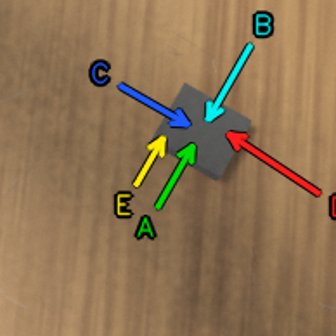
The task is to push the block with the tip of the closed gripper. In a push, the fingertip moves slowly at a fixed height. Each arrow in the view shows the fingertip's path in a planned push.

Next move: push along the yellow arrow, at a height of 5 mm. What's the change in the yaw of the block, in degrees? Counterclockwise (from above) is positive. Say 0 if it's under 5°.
-29
